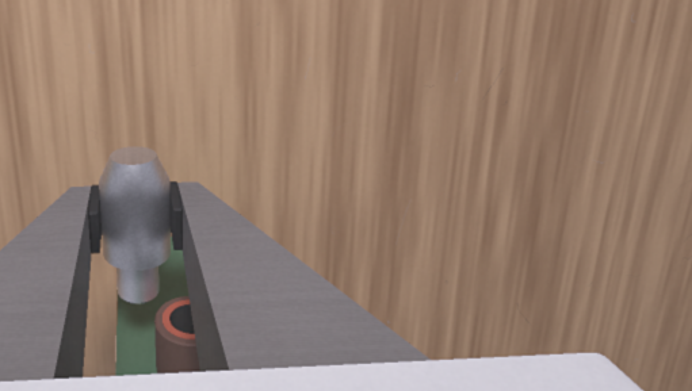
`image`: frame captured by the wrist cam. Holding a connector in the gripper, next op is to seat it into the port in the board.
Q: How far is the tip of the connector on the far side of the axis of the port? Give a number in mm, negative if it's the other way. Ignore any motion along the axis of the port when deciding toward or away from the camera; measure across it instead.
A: +8.7
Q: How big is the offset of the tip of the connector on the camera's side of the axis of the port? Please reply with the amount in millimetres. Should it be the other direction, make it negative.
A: -8.7
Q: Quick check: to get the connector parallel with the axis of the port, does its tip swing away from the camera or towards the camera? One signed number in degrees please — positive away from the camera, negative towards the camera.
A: 0
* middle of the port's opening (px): (191, 318)
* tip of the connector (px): (138, 294)
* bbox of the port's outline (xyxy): [169, 304, 214, 334]
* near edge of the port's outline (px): (193, 334)
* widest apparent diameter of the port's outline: 45 px
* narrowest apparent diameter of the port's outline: 30 px
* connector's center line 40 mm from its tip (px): (133, 162)
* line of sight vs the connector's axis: 54°
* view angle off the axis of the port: 52°
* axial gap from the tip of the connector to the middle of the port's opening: 1.1 mm
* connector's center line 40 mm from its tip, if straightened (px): (133, 162)
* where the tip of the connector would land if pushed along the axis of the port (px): (138, 298)
